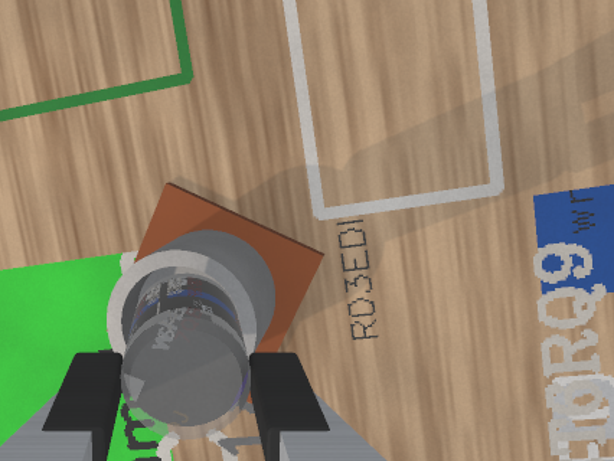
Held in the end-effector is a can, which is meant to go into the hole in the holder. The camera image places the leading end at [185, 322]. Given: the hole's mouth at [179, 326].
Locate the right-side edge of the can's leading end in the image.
[229, 321]
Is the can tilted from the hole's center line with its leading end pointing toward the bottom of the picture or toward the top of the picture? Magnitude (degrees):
Up, 1 degree
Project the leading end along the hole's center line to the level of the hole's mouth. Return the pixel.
[198, 309]
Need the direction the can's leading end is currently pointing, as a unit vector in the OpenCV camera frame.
[0.00, -0.24, 0.97]
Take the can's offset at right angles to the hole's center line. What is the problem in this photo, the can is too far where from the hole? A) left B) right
B
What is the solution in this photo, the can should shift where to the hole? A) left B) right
A
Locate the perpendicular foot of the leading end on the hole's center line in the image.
[166, 340]
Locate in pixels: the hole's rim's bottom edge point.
[179, 384]
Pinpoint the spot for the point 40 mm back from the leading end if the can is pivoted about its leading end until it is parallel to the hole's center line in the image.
[138, 371]
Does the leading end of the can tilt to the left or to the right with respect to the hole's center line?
Left
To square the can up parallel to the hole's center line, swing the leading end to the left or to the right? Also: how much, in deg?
Right, 14 degrees
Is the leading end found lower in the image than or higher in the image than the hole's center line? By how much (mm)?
Higher, 5 mm
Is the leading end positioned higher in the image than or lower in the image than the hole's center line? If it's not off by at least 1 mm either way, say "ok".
Higher
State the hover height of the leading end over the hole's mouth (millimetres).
14 mm
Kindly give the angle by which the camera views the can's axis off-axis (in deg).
16 degrees
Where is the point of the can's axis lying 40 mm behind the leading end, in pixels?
[185, 376]
